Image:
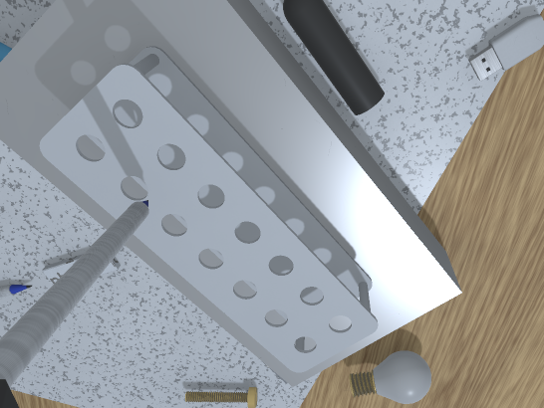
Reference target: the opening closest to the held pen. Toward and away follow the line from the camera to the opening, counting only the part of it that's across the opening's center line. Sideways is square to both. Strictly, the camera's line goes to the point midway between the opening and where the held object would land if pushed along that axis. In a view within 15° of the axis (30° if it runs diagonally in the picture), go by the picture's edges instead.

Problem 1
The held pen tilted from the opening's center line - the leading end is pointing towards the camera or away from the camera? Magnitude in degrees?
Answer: away, 12.3 degrees
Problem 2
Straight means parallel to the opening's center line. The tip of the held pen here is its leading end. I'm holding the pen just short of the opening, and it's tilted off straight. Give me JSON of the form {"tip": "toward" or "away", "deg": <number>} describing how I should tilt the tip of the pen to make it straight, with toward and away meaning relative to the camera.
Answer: {"tip": "toward", "deg": 12.3}
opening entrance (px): [134, 188]
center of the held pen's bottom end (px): [147, 200]
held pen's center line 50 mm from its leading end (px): [109, 243]
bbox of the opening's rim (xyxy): [120, 176, 148, 200]
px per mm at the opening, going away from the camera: 2.1
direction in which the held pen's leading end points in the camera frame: [-0.10, -0.34, 0.94]
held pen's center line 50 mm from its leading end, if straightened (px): [100, 271]
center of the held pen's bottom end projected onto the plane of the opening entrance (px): [149, 198]
